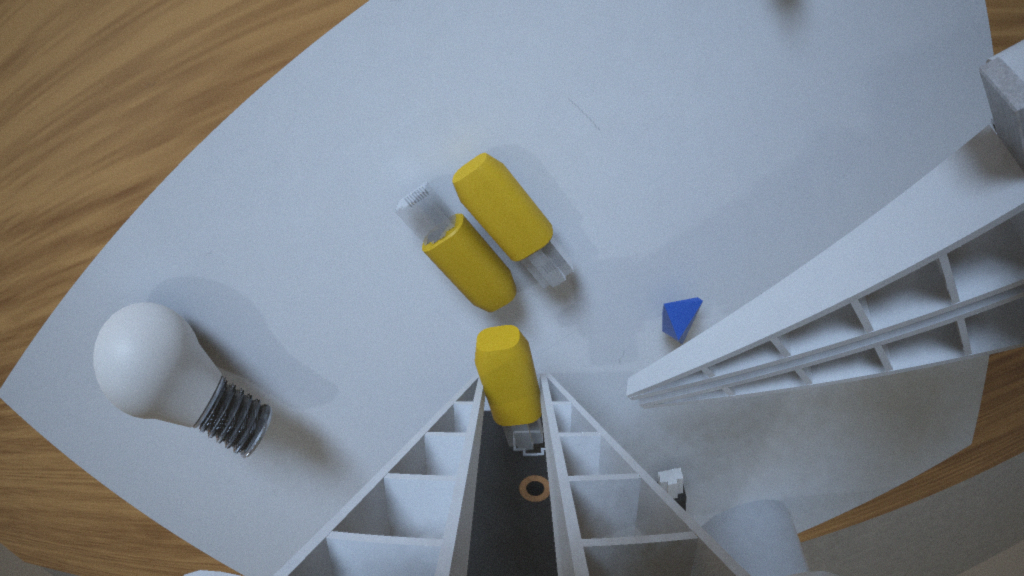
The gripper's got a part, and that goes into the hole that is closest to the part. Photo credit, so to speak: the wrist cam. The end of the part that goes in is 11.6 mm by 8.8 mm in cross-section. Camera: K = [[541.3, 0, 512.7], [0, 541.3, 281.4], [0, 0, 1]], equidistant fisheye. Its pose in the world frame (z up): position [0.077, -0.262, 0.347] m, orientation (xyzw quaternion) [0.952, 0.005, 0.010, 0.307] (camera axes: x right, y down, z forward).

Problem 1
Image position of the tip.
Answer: x=526, y=437
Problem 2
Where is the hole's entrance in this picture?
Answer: x=532, y=440
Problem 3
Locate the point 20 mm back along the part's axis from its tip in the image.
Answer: x=515, y=400
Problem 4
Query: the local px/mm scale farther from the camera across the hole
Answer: 2.2
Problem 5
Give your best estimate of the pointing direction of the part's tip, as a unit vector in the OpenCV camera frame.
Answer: [0.19, 0.79, 0.58]
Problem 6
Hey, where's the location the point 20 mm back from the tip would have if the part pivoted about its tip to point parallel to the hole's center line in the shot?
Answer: x=527, y=399
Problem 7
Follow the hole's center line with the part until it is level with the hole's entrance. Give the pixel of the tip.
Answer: x=525, y=446
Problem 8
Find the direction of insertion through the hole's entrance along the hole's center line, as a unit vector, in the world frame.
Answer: [0.02, -1.00, 0.00]
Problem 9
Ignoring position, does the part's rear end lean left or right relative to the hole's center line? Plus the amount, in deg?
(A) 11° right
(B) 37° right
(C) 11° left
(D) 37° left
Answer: C
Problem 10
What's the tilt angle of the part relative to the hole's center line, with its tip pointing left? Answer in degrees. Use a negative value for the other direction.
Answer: -11
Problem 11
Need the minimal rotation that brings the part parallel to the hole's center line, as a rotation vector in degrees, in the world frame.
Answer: [0, 0, -11]
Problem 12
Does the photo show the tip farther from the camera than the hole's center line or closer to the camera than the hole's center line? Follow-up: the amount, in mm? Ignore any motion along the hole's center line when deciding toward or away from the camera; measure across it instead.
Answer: 2.7 mm closer
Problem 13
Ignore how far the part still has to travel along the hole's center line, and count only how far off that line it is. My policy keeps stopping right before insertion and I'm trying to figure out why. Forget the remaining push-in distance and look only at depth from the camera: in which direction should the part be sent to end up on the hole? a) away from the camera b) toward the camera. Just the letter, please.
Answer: a
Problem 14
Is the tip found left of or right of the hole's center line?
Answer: left
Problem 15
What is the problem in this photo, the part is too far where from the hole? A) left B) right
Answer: A
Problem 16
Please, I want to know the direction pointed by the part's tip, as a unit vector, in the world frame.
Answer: [0.20, -0.98, 0.00]
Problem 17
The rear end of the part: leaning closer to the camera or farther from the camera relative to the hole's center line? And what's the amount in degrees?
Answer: 1° closer
